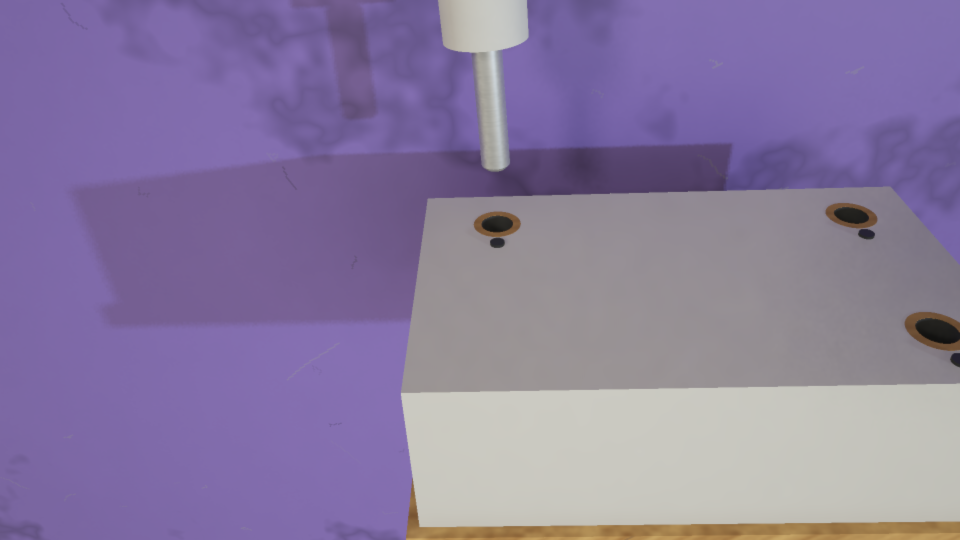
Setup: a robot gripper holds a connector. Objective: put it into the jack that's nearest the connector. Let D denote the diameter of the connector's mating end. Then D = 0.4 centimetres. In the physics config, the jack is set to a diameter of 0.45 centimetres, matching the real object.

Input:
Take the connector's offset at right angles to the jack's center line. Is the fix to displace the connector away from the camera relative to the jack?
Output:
No

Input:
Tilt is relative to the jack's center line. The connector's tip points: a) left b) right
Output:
b

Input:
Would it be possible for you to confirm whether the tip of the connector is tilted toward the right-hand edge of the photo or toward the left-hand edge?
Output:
It is tilted toward the right-hand edge.

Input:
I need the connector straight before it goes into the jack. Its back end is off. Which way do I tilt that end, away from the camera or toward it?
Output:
Toward the camera.

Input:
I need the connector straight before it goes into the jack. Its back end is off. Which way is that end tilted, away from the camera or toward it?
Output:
Away from the camera.
